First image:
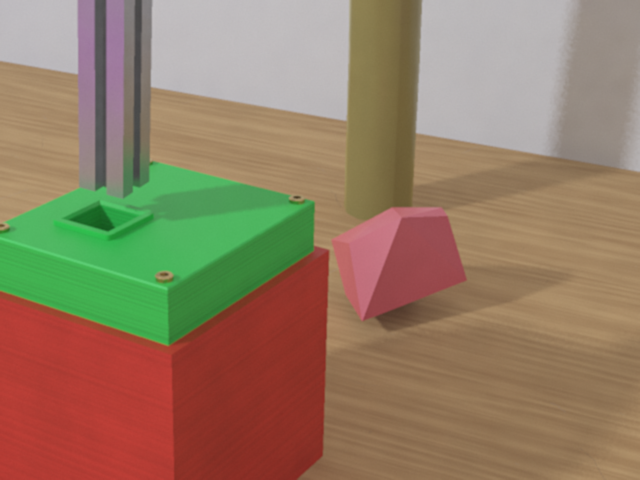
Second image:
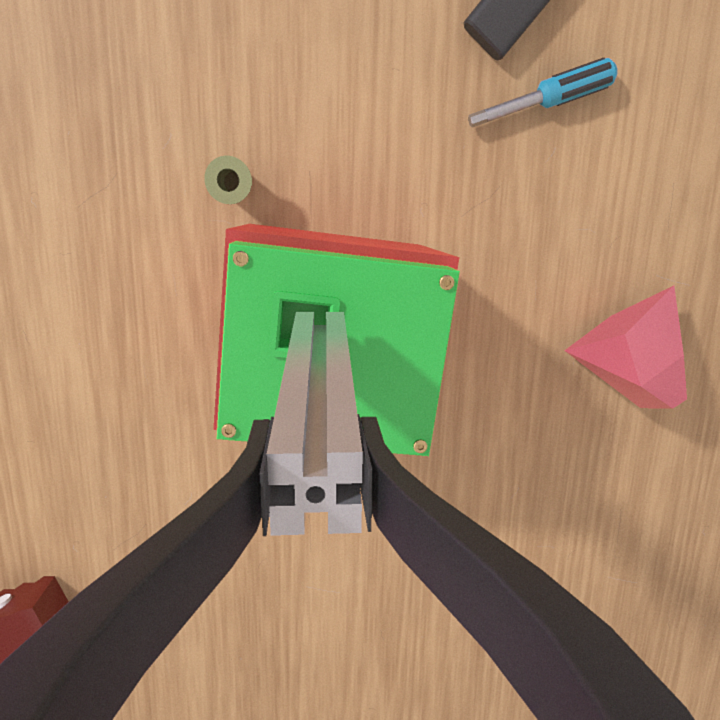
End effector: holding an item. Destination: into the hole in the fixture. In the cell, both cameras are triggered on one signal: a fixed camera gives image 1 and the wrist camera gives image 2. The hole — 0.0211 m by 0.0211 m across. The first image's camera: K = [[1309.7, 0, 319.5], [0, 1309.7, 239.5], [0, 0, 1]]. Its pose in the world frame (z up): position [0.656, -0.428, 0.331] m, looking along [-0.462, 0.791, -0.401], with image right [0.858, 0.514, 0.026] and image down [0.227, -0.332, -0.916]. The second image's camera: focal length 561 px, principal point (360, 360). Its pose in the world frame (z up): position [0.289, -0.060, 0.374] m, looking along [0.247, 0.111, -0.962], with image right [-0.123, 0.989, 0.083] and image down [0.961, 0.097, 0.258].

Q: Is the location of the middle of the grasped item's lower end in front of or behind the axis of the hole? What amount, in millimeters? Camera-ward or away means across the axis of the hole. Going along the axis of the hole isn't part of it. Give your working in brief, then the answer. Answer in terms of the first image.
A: Tip at (114, 184), hole at (103, 215)
Gap along the axis ≈ 11.0 mm
Pushed straight in, it lands at (115, 209)
Its miss has a component of 5.1 px away from the viewer
Scale that way ≈ 0.96 px/mm
Offset = 5.1 / 0.96 = 5.3 mm
So: 5.3 mm behind
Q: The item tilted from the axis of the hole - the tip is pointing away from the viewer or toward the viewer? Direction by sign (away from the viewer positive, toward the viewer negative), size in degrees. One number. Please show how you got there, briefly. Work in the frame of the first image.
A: If it were straight, the item would be seen about 69° from end-on
It's seen about 66° from end-on
Its rear end leans 69 - 66 = 3° toward the viewer, so its tip points away from the viewer
So: +3
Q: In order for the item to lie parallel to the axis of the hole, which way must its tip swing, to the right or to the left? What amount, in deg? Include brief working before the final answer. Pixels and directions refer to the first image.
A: Tip at (114, 184)
50 mm back along its center line: (115, 64)
If it were straight, that would be at (109, 62)
The difference has a component of 5.1 px to the right
At about 2.65 px/mm, that's 5.1 / 2.65 = 1.9 mm
Its rear end leans asin(1.9 / 50) = 2° that way, so its tip points to the left
So: 2° right
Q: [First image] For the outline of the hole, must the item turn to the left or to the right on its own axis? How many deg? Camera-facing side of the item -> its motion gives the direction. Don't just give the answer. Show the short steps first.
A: Across its tip, its midline runs from (93, 178) to (136, 190)
Matched to the hole, that would run from (95, 177) to (134, 191)
So it's rolled about 7° to the right
So: 7° left
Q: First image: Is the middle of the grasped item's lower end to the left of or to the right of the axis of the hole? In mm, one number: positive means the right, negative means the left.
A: +4.7
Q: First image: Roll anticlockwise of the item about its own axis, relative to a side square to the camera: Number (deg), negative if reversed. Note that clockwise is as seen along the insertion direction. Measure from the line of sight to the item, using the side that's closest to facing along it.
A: -32
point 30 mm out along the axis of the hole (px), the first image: (100, 144)
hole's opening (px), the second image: (304, 327)
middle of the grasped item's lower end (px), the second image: (320, 334)
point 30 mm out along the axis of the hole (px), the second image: (303, 343)
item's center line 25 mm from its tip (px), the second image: (319, 352)
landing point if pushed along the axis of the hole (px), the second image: (319, 329)
